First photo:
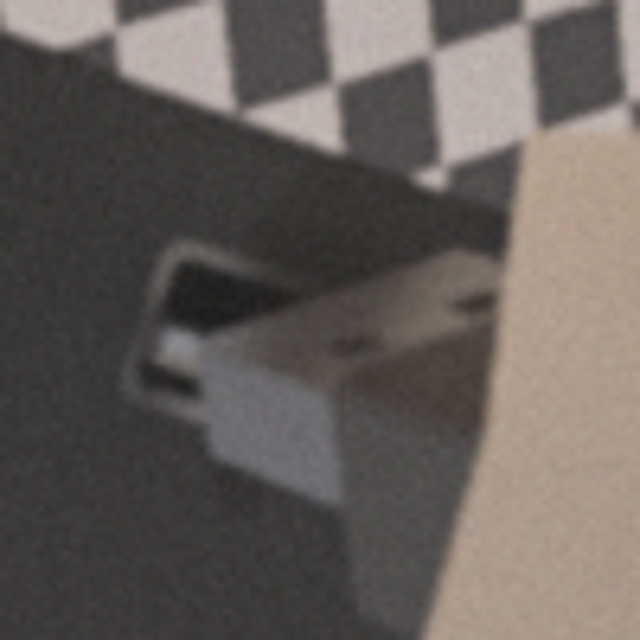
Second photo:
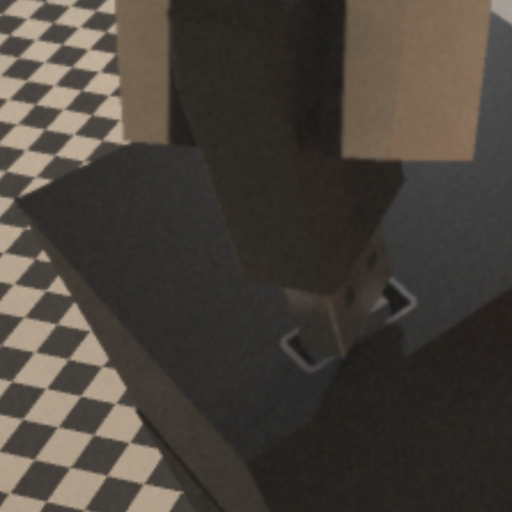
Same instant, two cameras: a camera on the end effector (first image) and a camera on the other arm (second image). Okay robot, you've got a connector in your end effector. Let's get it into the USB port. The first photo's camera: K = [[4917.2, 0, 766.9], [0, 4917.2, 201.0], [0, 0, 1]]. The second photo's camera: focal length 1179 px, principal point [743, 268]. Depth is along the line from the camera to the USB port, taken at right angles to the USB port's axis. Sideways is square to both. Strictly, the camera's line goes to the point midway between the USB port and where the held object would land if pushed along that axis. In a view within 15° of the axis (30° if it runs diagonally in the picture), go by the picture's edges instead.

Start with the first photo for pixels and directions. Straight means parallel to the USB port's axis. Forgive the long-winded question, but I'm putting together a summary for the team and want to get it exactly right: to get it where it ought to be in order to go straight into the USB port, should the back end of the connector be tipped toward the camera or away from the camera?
Away

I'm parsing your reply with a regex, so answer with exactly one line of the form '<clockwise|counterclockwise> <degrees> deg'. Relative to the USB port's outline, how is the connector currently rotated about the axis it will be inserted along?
counterclockwise 32 deg

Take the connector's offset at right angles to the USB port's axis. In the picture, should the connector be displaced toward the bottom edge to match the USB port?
Yes
